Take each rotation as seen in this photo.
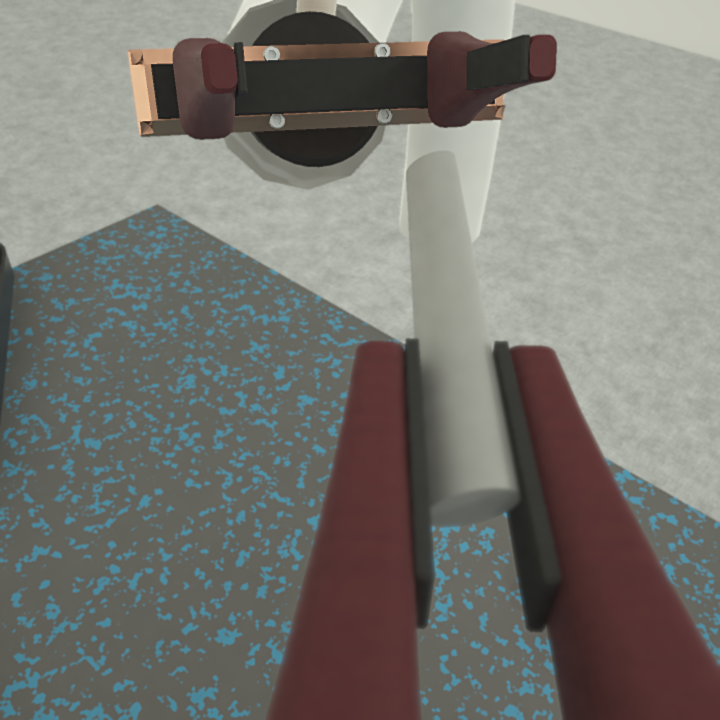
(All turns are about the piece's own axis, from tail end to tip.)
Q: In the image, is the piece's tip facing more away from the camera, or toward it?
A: away
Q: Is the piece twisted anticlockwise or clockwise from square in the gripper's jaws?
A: anticlockwise
